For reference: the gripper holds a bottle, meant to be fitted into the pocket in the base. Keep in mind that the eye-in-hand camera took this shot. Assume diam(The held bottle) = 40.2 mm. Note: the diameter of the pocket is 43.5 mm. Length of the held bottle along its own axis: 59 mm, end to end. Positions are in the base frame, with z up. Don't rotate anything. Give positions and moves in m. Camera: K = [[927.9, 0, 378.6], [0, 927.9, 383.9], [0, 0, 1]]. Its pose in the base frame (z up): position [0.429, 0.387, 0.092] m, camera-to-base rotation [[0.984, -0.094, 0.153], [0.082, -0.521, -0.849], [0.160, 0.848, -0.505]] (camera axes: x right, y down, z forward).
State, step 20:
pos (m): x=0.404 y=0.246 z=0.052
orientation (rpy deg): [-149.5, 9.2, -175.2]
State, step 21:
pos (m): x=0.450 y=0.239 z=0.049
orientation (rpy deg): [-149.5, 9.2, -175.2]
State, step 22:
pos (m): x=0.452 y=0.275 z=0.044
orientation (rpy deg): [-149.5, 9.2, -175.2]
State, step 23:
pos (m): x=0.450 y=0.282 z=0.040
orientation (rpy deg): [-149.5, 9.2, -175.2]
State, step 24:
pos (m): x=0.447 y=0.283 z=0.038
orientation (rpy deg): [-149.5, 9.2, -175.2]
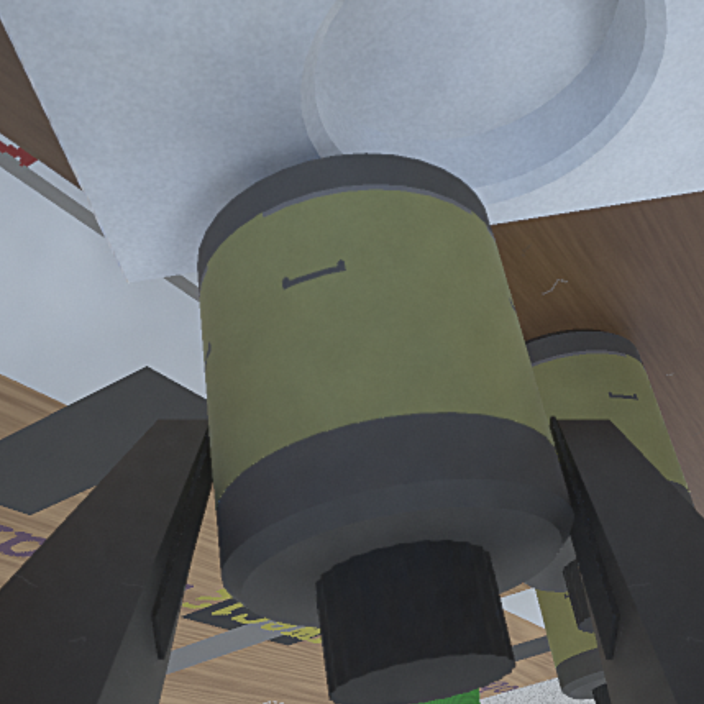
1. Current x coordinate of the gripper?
0.447 m
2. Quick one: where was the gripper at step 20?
x=0.404 y=0.246 z=0.052
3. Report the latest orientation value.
[-149.5, 9.2, -175.2]
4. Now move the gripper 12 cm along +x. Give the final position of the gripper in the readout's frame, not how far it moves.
x=0.567 y=0.283 z=0.038
